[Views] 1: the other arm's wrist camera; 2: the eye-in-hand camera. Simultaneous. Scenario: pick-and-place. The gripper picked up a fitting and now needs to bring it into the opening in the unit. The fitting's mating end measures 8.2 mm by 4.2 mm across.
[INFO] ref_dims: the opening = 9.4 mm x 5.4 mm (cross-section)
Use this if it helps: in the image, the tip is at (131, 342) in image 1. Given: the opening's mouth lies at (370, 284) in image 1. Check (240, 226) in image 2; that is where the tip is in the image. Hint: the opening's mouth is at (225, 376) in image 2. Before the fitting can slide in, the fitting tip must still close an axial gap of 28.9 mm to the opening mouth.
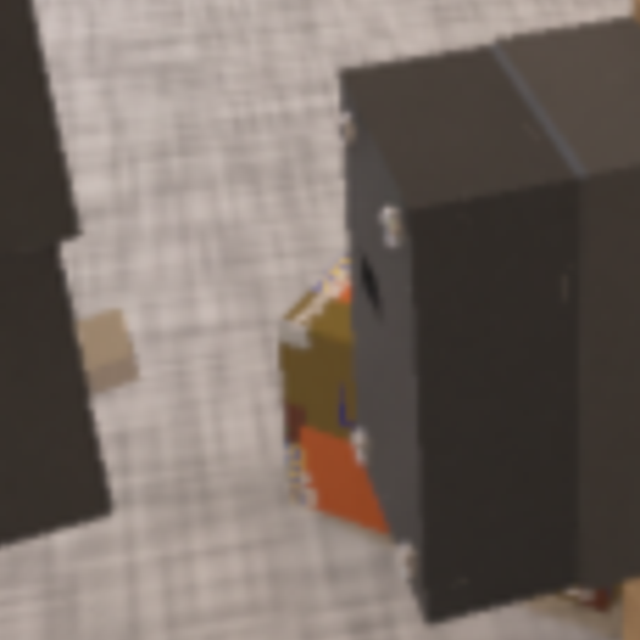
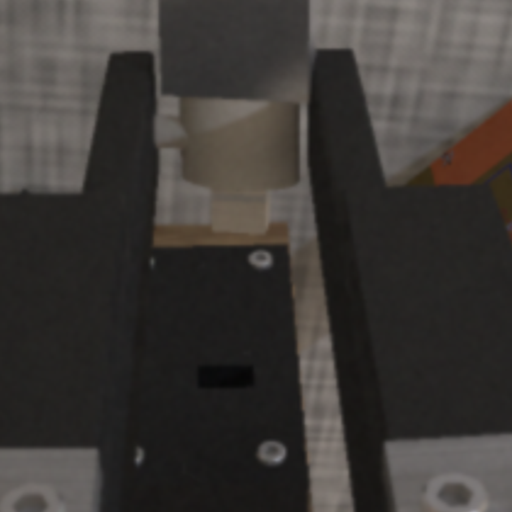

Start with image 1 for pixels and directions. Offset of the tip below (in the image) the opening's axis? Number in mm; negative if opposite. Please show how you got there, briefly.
Tip at (131, 342), opening at (370, 284)
Gap along the axis ≈ 28.9 mm
Pushed straight in, it lands at (365, 295)
Its miss has a component of 9.2 px down in the image
Scale that way ≈ 8.34 px/mm
Offset = 9.2 / 8.34 = 1.1 mm
Answer: 1.1

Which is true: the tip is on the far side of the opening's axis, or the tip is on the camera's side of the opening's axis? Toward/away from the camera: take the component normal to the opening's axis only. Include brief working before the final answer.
Image 1: tip at (131, 342), opening at (370, 284)
Image 2: tip at (240, 226), opening at (225, 376)
Let g be the gap along the axis, d the offset away from image 1's camera, and s the offset downward in image 1
s ≈ 1.1 mm
In image 1 it looks 29.3 mm out along the axis: 0.98 g + 0.18 d = 29.3
In image 2 it looks 3.1 mm across the axis (right is positive): 0.82 d - 0.57 s = 3.1
Solving: g = 29.1 mm, d = 4.5 mm
Answer: far side

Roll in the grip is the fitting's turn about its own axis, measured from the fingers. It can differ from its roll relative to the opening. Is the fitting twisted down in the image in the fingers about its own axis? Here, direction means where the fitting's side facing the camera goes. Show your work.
Across its tip, its midline runs from (125, 319) to (137, 365)
Square in the fingers, that would run from (126, 323) to (135, 361)
So it's rolled about 10° down in the image
Answer: yes

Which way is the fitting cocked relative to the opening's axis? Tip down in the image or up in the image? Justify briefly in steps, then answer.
Tip at (131, 342)
10 mm back along its center line: (48, 370)
If it were straight, that would be at (46, 359)
The difference has a component of 11.4 px down in the image
At about 8.67 px/mm, that's 11.4 / 8.67 = 1.3 mm
Its back end leans asin(1.3 / 10) = 7° that way, so its tip points up in the image
Answer: up

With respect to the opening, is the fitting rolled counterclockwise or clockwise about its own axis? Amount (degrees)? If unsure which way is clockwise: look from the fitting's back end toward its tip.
10 deg clockwise
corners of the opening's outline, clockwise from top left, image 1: (360, 245), (379, 287), (381, 325), (361, 281)
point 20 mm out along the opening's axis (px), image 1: (207, 317)
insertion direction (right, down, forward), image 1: [0.95, -0.14, 0.28]
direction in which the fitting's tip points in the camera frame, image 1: [0.94, -0.28, 0.21]
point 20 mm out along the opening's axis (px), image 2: (222, 286)
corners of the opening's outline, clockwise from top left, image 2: (197, 365), (253, 364), (254, 387), (197, 388)
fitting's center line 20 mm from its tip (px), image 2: (239, 105)
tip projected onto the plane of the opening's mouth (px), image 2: (243, 361)

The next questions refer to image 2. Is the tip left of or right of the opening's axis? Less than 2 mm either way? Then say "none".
right

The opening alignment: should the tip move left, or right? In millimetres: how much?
3.1 mm left
